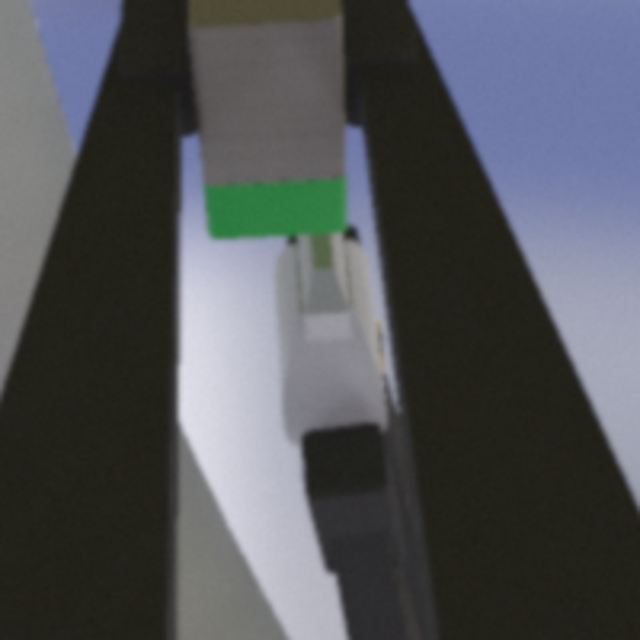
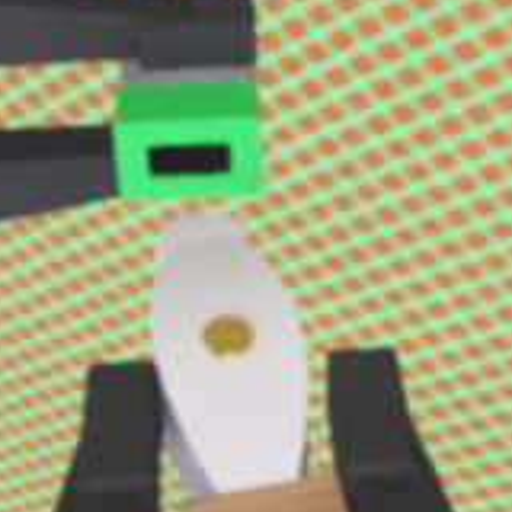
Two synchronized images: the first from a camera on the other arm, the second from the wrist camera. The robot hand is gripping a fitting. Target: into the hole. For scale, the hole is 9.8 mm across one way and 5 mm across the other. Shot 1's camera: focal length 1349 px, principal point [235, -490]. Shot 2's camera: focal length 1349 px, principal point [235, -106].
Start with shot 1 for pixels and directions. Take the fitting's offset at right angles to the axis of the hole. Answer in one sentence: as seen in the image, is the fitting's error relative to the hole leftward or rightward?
Its error is rightward.
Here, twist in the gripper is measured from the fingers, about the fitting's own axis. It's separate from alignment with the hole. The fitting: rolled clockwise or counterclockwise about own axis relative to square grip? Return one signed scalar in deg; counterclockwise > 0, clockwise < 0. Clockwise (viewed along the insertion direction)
0
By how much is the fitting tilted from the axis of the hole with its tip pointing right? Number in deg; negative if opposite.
-1
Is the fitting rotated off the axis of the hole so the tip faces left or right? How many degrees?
left, 1 deg
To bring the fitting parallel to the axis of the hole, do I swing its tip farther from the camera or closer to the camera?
farther
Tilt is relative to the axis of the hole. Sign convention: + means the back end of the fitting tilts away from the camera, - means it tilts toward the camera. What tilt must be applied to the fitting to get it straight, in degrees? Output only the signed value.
-9
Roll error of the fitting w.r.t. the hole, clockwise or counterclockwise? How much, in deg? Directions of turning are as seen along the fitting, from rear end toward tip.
0 deg
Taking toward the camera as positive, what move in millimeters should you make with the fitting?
1.0 mm
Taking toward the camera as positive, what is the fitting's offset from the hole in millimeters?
-1.0 mm
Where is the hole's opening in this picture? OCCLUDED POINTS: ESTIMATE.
[273, 152]
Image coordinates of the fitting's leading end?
[321, 246]
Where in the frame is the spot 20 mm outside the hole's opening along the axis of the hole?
[281, 299]
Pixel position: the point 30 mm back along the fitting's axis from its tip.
[331, 391]
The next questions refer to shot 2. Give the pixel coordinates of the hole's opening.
[189, 160]
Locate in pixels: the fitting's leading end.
[194, 221]
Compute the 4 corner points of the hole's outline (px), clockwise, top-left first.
[145, 145], [230, 141], [232, 174], [148, 178]
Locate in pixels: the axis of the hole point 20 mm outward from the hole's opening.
[187, 292]
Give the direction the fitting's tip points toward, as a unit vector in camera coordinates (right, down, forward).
[-0.18, -0.48, 0.86]
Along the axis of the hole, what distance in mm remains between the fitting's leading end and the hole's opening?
14.0 mm
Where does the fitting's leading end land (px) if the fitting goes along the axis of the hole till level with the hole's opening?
[195, 132]
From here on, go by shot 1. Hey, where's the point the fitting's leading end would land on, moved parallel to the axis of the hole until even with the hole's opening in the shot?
[317, 141]
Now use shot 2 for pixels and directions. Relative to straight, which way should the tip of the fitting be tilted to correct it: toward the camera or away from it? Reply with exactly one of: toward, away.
toward
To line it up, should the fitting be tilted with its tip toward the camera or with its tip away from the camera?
Tilt it 2° with its tip toward the camera.
